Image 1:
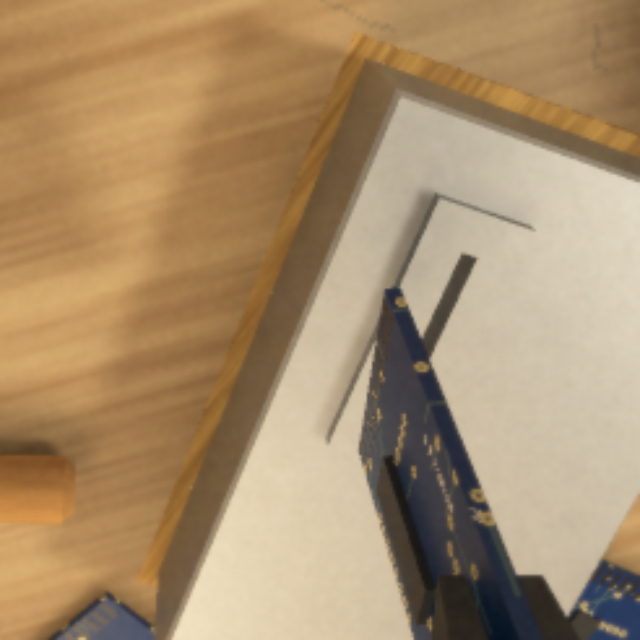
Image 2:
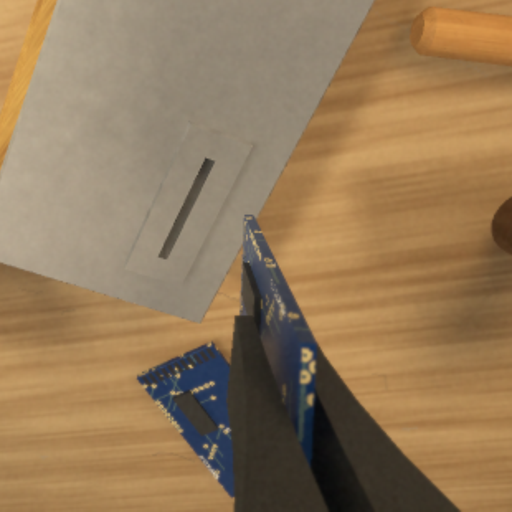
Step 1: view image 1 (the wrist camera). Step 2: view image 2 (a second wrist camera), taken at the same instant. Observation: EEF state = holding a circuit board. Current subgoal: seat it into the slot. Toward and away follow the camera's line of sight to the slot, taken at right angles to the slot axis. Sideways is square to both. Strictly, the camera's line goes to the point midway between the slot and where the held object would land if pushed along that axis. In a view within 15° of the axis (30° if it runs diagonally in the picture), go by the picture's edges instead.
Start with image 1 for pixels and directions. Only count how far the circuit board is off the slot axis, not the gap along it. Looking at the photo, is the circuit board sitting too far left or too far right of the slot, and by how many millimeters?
Too far left, 6.5 mm
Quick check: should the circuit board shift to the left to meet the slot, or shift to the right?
It should shift to the right.
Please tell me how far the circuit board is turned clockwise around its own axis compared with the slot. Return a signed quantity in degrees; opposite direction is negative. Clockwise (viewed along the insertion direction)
-20
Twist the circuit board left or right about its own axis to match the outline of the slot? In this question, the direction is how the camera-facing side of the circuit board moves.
right
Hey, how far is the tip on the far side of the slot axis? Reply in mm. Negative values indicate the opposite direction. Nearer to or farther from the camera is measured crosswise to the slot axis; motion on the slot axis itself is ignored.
-7.7
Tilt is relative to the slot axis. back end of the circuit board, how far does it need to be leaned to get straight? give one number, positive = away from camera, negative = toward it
-19°
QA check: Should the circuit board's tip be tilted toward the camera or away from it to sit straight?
The tip should be tilted 19° away from the camera.
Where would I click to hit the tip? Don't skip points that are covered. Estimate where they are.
x=377, y=373
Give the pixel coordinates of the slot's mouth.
x=428, y=343
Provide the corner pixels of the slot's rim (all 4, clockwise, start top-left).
x=461, y=252, x=477, y=257, x=396, y=428, x=381, y=423
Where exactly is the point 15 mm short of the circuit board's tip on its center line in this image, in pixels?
x=416, y=488
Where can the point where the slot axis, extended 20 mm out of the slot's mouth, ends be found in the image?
x=471, y=427
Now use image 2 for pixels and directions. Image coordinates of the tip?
x=245, y=280
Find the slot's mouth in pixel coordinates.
x=185, y=210
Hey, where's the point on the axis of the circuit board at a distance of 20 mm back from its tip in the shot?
x=260, y=329
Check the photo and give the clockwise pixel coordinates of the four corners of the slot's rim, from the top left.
x=205, y=157, x=215, y=161, x=167, y=259, x=157, y=256
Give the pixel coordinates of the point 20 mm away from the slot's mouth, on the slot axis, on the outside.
x=197, y=274
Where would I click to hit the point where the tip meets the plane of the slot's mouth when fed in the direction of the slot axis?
x=230, y=229
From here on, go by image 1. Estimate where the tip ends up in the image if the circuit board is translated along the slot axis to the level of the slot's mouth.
x=354, y=312
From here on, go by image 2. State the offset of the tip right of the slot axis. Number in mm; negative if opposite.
+7.7
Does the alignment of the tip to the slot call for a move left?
yes
